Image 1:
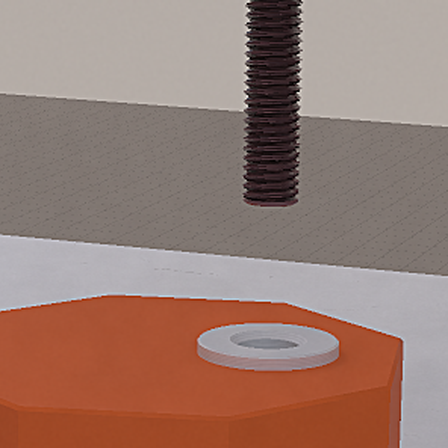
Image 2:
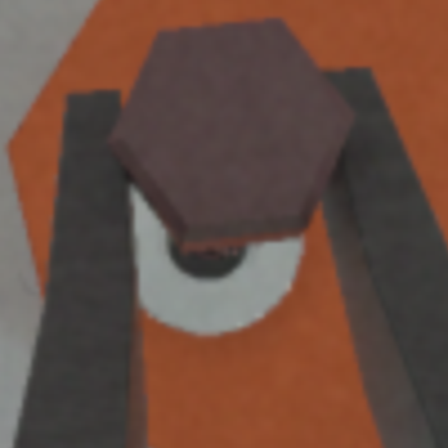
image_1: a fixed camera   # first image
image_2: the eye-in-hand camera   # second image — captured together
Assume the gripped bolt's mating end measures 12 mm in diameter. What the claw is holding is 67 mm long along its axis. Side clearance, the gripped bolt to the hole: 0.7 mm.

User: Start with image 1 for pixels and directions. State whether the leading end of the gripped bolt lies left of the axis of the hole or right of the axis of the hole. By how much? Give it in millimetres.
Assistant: 0 mm
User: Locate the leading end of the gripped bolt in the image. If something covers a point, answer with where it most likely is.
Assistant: (270, 201)
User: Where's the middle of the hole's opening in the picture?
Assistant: (268, 339)
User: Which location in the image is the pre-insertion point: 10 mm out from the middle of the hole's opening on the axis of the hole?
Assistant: (269, 293)
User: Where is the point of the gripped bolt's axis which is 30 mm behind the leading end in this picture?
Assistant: (273, 55)
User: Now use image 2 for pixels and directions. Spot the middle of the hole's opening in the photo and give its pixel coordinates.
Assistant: (208, 237)
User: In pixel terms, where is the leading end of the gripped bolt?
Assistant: (213, 217)
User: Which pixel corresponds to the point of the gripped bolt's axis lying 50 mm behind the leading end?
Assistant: (226, 158)
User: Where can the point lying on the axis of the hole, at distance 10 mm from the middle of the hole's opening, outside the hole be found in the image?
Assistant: (209, 231)
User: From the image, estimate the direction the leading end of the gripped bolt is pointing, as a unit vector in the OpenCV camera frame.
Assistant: [-0.05, 0.13, 0.99]
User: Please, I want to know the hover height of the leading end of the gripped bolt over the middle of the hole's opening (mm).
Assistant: 29 mm
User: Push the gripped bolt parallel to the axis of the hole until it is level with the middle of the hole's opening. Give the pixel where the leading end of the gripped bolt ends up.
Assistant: (208, 238)
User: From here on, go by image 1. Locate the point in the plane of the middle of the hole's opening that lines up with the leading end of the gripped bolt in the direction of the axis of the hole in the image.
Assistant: (268, 339)
